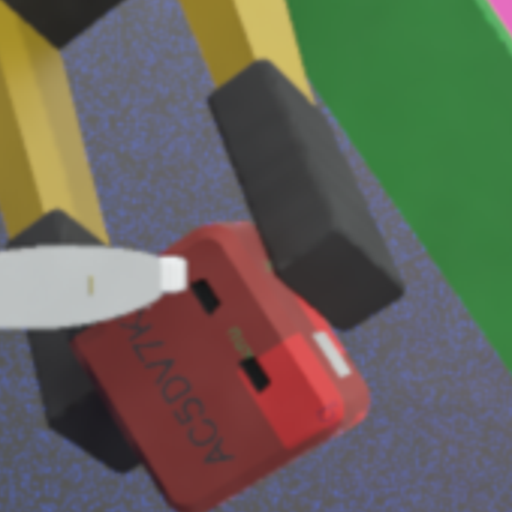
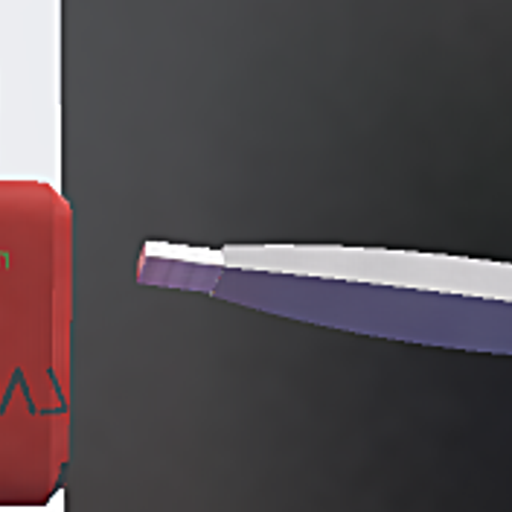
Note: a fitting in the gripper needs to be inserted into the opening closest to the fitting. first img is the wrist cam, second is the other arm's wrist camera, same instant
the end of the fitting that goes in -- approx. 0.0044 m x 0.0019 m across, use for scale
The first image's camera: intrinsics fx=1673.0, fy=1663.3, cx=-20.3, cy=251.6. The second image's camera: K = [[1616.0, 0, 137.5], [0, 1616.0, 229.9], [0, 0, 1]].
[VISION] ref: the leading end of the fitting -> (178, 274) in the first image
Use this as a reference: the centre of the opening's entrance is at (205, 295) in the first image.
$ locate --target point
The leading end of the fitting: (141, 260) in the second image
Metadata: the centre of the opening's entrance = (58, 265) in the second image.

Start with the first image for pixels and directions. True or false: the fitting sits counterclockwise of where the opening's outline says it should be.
False.
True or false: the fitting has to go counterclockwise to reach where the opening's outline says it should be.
True.
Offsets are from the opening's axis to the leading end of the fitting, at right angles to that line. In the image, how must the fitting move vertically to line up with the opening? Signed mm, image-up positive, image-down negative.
-3.0 mm
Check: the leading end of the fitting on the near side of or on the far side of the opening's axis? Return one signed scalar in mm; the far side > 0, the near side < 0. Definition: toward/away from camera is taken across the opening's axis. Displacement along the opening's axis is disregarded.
0.9
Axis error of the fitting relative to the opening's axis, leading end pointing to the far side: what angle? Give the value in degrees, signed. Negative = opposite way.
-8
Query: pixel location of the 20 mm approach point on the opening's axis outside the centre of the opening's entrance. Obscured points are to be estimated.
(151, 303)
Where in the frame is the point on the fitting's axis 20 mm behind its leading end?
(97, 282)
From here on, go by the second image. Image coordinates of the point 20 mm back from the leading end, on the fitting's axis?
(367, 291)
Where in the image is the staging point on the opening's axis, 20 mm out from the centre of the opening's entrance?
(282, 267)
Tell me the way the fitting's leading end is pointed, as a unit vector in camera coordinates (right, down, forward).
[-0.98, -0.14, -0.15]
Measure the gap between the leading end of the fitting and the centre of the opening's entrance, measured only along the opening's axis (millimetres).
6.6
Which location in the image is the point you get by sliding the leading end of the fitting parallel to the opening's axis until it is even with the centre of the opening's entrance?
(64, 259)
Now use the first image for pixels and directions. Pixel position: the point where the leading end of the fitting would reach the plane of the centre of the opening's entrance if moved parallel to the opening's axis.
(195, 272)
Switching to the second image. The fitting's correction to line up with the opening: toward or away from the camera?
Away
